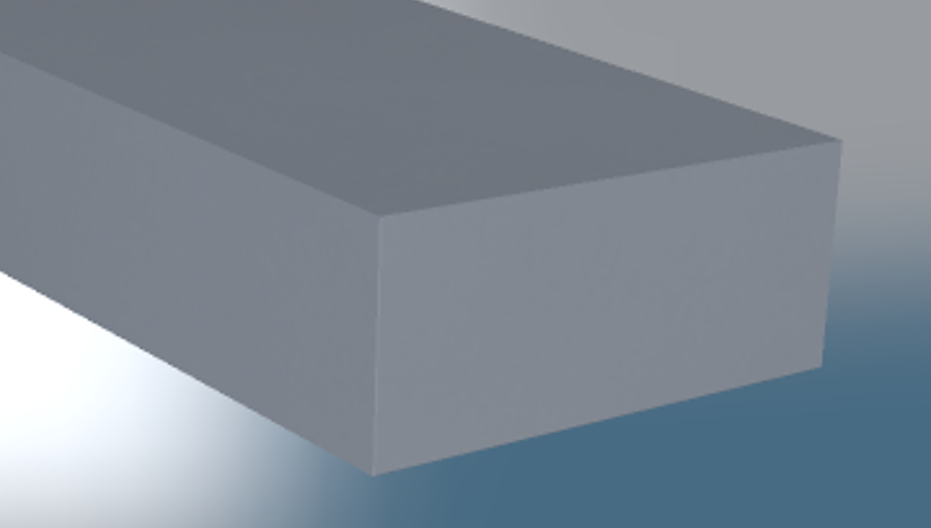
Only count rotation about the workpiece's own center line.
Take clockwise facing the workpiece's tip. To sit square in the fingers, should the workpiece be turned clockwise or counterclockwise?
clockwise
